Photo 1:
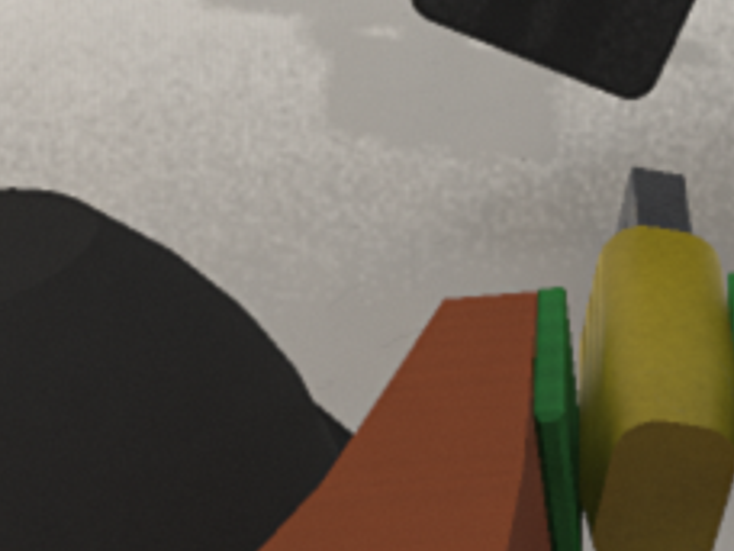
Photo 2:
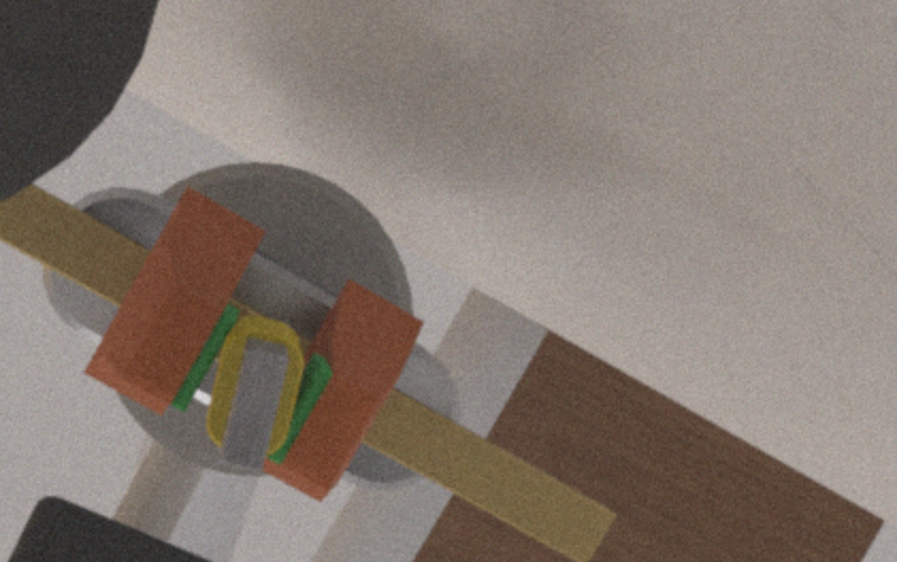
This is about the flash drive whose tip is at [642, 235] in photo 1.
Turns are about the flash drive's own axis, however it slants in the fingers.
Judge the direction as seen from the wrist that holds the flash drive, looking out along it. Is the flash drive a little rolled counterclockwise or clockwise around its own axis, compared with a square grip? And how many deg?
Clockwise, 16°
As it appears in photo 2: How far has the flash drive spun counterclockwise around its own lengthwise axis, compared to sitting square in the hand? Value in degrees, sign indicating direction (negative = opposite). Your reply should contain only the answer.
16
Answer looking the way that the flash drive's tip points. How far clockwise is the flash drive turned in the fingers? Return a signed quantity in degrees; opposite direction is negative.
16
